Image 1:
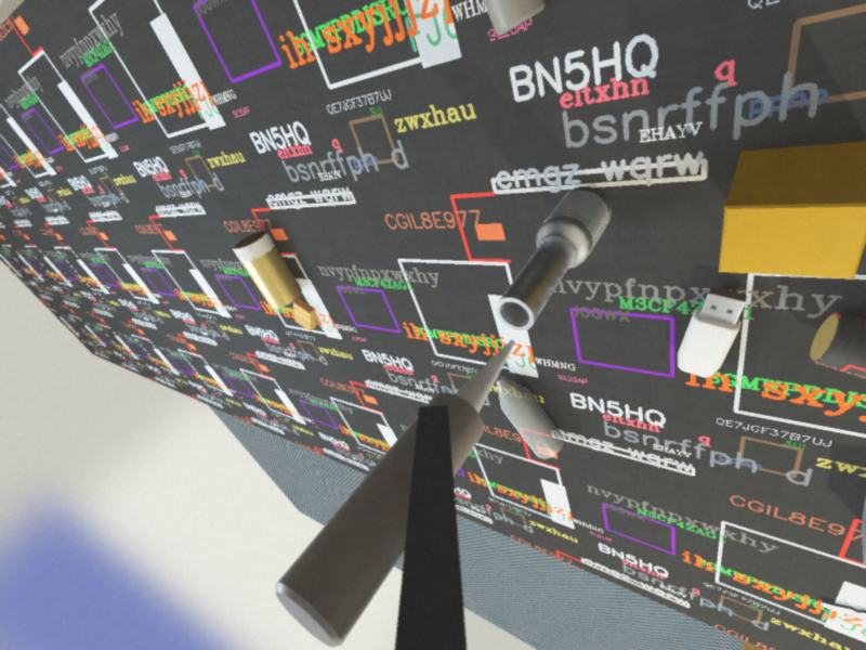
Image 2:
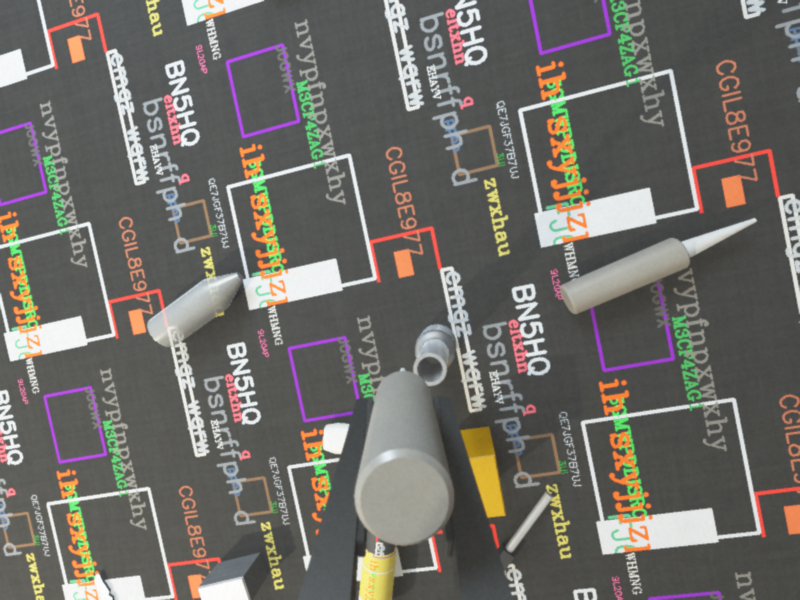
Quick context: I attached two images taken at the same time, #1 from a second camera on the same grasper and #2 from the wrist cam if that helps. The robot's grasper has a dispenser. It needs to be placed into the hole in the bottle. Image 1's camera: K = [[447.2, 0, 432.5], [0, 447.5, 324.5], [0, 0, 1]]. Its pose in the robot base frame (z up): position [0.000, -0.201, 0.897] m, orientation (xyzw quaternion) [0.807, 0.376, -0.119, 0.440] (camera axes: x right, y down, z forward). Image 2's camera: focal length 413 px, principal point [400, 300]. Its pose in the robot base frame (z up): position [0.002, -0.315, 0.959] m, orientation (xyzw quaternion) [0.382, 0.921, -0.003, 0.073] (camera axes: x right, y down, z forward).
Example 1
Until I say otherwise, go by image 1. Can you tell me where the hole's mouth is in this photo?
[514, 314]
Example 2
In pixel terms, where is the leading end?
[512, 341]
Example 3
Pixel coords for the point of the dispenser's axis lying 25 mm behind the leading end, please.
[476, 389]
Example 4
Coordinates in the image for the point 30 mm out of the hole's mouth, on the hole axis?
[467, 382]
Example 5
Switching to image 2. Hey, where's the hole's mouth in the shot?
[429, 369]
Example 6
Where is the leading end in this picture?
[403, 370]
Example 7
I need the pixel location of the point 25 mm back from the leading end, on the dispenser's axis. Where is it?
[403, 387]
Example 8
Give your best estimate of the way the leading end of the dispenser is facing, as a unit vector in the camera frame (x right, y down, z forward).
[0.01, -0.06, 1.00]
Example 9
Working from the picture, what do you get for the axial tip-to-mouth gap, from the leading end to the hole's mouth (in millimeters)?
2
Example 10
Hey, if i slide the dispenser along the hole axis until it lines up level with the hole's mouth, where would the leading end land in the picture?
[403, 369]
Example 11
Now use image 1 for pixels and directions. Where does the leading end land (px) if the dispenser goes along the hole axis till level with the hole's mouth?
[514, 338]
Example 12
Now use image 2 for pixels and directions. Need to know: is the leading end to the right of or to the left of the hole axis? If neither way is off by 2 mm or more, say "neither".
Left
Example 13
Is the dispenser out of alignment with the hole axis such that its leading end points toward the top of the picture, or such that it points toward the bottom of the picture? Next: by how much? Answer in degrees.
0°
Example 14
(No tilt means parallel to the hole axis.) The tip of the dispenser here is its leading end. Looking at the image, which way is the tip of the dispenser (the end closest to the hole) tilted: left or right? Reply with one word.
left
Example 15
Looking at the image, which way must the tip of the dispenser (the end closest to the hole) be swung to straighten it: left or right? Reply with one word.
right
